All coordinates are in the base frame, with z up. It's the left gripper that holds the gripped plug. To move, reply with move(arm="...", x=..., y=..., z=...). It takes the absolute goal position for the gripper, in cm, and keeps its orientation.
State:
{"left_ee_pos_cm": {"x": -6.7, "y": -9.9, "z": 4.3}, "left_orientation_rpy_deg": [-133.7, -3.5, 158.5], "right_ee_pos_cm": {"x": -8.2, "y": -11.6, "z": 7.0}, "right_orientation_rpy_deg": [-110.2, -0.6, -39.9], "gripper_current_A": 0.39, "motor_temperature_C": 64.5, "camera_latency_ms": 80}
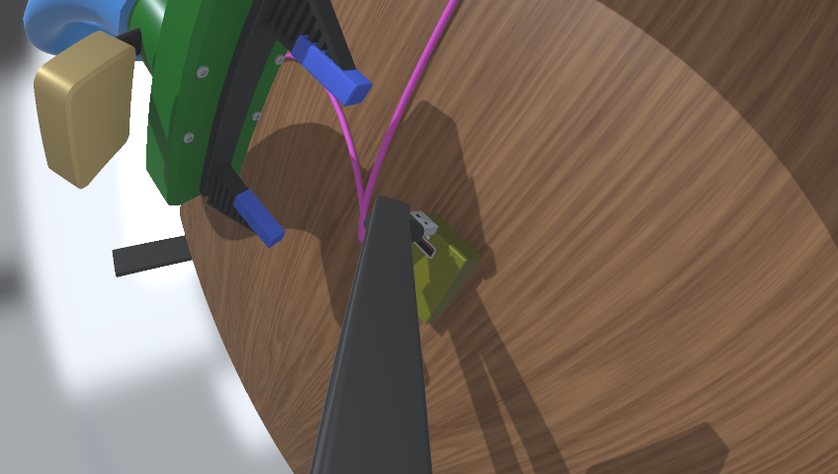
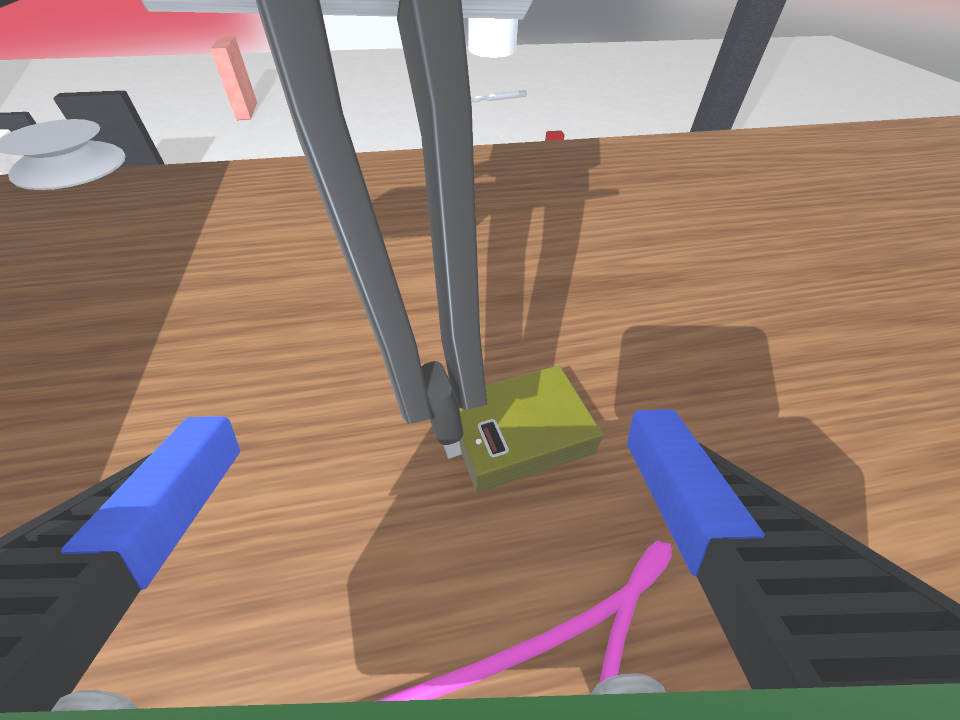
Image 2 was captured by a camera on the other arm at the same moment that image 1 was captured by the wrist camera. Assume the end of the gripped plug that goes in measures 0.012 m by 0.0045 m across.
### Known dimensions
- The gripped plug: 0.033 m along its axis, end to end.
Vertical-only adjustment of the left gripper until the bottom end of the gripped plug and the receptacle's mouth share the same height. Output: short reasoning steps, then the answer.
Now at {"x": -6.7, "y": -9.9, "z": 4.3}
Move by {"x": 0.0, "y": 0.0, "z": -0.6}
x: -6.7 + 0.0 = -6.7
y: -9.9 + 0.0 = -9.9
z: 4.3 - 0.6 = 3.7
Answer: move(arm="left", x=-6.7, y=-9.9, z=3.7)
